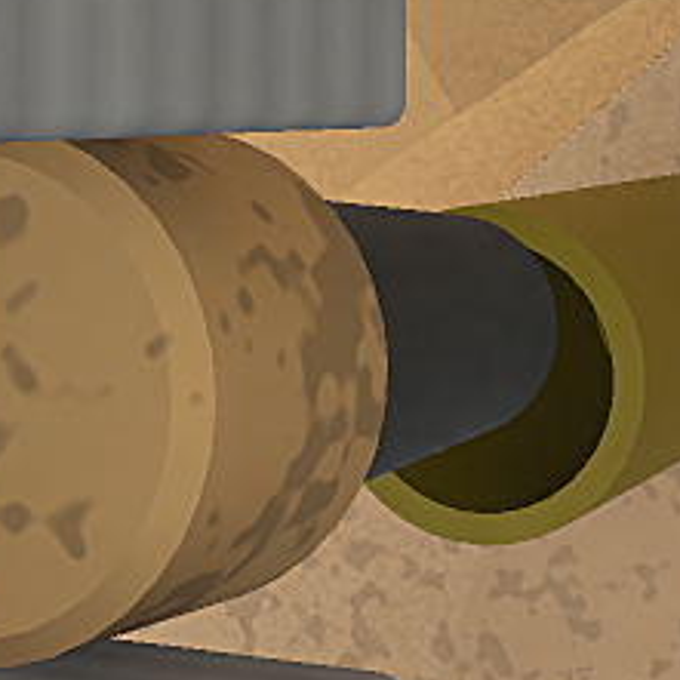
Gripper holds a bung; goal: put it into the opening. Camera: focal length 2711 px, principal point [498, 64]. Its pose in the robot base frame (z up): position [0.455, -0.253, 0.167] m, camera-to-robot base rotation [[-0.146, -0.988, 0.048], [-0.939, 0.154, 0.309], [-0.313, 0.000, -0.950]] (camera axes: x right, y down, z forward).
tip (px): [453, 325]
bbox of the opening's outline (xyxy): [352, 237, 613, 513]
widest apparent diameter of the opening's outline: 277 px
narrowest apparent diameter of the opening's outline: 258 px
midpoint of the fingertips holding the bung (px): [78, 376]
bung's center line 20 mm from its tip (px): [261, 352]
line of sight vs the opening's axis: 20°
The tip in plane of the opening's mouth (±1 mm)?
yes
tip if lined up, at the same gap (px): [477, 376]
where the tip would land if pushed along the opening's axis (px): [456, 324]
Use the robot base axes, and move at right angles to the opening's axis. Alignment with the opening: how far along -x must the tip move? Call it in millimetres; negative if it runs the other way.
2.5
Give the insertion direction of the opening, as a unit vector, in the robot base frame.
[0.00, 0.00, -1.00]
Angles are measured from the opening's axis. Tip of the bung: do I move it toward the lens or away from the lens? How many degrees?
Away from the lens, 2°
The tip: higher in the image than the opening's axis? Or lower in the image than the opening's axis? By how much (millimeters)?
2.6 mm higher
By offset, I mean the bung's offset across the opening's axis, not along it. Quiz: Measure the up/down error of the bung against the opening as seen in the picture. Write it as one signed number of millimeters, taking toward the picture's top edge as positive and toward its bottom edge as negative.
+2.6 mm
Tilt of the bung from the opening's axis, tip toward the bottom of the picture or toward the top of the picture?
down
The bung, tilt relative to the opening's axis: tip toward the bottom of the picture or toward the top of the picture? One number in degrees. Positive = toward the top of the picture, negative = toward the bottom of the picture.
-3
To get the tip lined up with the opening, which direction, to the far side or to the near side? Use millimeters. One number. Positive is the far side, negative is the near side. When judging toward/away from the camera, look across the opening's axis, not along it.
-0.4
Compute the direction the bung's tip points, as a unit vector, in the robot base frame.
[-0.04, -0.05, -1.00]
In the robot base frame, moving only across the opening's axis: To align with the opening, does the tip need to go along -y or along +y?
-y
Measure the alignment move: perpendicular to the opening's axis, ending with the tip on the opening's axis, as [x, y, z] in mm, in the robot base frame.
[-2.5, -0.8, 0.0]
